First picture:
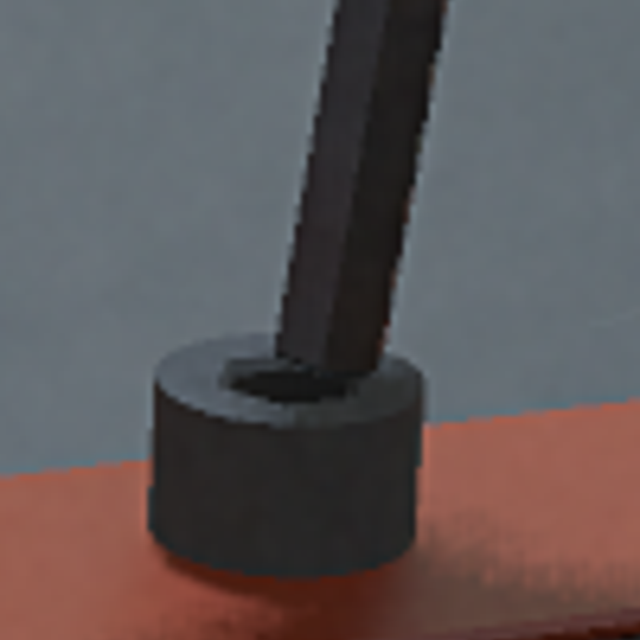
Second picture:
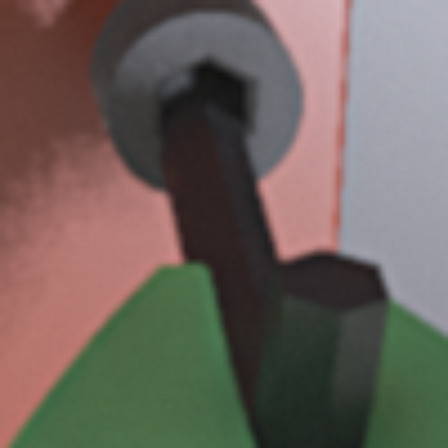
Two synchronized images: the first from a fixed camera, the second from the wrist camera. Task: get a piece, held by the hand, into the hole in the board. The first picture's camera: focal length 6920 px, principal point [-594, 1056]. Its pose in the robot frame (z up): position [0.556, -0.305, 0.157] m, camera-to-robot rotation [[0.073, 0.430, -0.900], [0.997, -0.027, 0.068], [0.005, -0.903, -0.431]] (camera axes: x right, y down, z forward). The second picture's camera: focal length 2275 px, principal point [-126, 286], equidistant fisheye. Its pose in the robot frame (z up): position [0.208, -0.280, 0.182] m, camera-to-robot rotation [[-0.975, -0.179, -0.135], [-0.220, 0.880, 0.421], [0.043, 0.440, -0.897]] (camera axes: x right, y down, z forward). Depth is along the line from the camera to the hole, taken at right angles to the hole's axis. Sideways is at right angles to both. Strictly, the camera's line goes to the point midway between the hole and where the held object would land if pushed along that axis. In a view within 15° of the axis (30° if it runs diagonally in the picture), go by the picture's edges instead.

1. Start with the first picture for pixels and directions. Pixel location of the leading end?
[327, 357]

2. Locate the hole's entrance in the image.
[290, 378]

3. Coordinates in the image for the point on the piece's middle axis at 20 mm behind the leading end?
[384, 45]

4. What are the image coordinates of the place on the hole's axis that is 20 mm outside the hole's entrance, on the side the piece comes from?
[310, 64]

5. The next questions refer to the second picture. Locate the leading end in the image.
[199, 139]

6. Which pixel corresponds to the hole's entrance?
[206, 108]

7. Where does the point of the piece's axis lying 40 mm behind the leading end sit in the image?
[271, 423]

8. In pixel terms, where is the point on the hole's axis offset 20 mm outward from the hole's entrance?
[253, 209]

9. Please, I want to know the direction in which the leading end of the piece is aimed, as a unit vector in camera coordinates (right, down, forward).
[0.00, -0.53, 0.85]

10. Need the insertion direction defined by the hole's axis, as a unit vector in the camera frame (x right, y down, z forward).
[-0.04, -0.44, 0.90]

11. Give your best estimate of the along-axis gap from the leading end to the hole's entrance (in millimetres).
1.4 mm

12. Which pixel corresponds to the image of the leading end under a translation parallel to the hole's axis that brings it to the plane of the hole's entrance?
[196, 132]

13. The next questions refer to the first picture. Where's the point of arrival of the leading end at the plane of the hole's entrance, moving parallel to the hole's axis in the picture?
[326, 379]

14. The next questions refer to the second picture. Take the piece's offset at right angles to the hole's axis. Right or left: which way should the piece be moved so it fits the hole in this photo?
right

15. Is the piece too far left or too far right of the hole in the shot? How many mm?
Left, 1.5 mm

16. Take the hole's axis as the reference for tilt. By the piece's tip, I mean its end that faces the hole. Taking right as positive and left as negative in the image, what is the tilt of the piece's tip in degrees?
5°

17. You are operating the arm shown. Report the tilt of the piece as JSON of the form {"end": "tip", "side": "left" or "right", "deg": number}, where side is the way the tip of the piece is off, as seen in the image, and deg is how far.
{"end": "tip", "side": "right", "deg": 5}

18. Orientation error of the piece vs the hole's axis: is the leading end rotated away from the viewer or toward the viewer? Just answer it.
Toward

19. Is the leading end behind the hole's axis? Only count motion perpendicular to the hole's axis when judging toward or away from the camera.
Yes
